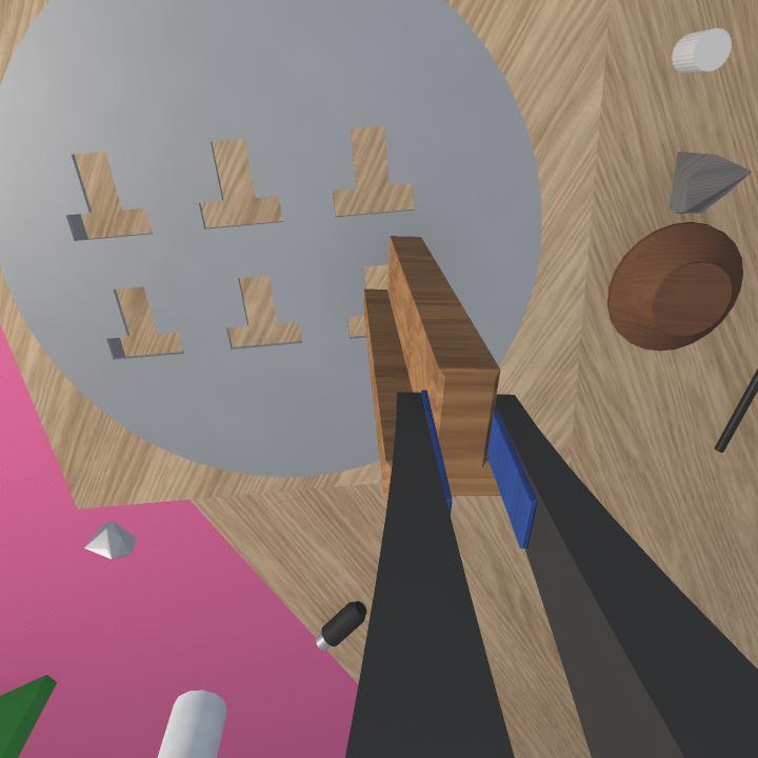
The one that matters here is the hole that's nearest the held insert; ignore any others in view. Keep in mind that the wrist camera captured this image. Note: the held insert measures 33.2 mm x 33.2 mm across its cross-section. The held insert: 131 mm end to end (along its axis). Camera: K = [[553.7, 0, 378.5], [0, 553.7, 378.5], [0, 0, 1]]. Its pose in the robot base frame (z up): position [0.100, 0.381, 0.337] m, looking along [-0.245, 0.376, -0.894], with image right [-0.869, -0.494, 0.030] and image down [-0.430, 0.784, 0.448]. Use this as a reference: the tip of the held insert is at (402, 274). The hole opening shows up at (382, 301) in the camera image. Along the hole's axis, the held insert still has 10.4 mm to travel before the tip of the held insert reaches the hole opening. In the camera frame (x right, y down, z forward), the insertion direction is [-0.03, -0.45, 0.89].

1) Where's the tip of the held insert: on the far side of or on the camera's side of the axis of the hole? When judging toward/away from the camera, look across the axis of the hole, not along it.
Camera's side
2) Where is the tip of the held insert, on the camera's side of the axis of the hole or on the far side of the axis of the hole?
Camera's side
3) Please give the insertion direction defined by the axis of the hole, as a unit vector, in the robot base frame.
[0.00, 0.00, -1.00]
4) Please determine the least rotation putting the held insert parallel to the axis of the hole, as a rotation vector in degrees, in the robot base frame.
[-1, 2, 0]
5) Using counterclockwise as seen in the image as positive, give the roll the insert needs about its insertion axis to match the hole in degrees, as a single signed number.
7
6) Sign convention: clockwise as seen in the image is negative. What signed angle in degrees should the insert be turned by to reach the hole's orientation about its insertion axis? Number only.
7
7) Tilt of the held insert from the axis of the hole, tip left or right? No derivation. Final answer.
Left
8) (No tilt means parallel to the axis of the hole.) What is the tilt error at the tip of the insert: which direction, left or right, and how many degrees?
Left, 2°
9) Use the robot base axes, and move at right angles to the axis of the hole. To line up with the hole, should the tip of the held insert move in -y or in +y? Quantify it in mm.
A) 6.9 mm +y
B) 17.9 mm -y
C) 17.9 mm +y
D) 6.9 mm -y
C
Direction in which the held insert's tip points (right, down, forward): [-0.06, -0.45, 0.89]
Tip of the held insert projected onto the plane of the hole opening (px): (401, 267)
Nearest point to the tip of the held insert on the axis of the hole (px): (383, 309)
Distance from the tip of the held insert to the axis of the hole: 17.9 mm
